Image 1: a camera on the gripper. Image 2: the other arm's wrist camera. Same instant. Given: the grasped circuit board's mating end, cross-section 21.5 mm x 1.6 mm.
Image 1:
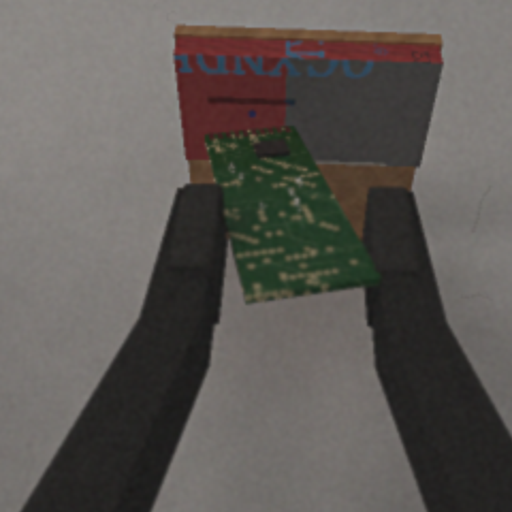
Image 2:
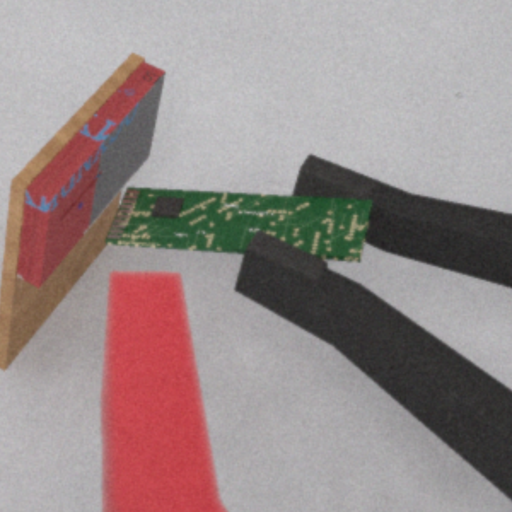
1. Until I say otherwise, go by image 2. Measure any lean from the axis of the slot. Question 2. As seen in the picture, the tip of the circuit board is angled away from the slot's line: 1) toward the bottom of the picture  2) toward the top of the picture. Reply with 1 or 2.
1
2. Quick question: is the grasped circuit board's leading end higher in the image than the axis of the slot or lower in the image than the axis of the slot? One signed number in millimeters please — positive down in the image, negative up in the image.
0.5
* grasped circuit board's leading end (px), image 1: [249, 132]
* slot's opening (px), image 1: [251, 101]
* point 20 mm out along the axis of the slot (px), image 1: [246, 155]
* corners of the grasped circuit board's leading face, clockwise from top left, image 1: [204, 133], [293, 125], [293, 131], [204, 140]
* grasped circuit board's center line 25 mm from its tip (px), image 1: [268, 177]
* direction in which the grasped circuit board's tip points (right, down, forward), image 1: [-0.22, -0.45, 0.87]
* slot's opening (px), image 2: [81, 195]
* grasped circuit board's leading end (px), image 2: [116, 215]
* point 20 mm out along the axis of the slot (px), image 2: [146, 227]
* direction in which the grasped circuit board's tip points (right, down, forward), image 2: [-0.93, -0.03, 0.35]
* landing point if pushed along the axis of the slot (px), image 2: [81, 197]
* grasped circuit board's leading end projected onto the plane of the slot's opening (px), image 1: [252, 104]
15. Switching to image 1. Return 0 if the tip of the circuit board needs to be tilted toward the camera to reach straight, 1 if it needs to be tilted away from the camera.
0
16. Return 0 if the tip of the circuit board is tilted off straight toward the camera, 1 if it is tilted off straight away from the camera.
1
